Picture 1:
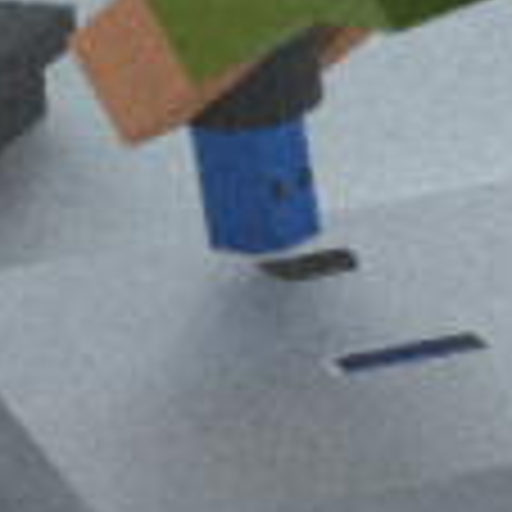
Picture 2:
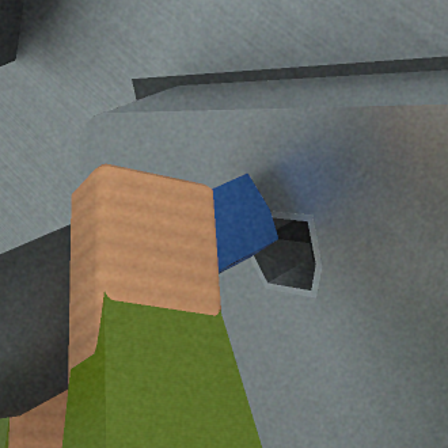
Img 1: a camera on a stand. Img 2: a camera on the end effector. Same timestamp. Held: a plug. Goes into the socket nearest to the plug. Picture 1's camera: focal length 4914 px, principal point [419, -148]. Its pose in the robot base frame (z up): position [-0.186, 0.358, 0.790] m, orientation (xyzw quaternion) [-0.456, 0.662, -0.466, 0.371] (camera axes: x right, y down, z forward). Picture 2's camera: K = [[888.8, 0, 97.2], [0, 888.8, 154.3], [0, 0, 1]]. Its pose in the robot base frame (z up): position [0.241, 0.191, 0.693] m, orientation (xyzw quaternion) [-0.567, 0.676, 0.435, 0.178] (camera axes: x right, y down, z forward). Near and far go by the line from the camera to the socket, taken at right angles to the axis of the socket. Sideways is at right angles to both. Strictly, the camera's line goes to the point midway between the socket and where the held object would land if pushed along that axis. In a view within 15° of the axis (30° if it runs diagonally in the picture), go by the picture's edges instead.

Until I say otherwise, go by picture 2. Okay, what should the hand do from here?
Swing the plug's back end 3° towards the camera, pivoting on its leading end. Twist it 30° clockwise, as seen from its back end. Shift the plug 4.9 mm down in the image. Then slide it straight in.

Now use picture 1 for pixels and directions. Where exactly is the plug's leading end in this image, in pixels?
[270, 240]

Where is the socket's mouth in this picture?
[312, 266]

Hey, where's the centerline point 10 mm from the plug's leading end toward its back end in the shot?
[253, 133]

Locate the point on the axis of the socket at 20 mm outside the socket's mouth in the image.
[289, 45]

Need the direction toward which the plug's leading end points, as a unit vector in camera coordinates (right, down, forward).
[0.15, 0.96, 0.23]

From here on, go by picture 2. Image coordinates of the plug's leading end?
[247, 217]

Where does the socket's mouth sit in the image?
[282, 252]

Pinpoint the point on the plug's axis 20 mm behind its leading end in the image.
[97, 290]

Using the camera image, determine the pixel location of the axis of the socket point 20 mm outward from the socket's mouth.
[144, 331]

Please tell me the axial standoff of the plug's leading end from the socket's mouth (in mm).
1.7

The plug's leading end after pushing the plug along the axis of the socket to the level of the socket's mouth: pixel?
[257, 212]

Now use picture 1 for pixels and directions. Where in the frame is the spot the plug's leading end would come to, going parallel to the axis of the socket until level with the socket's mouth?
[272, 258]

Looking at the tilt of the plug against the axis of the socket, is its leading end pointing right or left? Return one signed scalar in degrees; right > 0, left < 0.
+3

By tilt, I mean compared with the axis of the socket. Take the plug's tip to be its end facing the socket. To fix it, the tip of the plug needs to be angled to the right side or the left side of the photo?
It needs to be angled to the left side.

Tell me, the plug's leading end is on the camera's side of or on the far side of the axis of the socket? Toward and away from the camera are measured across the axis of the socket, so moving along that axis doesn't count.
Far side

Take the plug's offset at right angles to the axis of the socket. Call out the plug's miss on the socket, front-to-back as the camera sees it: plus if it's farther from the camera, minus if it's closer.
+3.6 mm

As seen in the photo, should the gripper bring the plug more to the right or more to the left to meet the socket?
It should bring it more to the right.
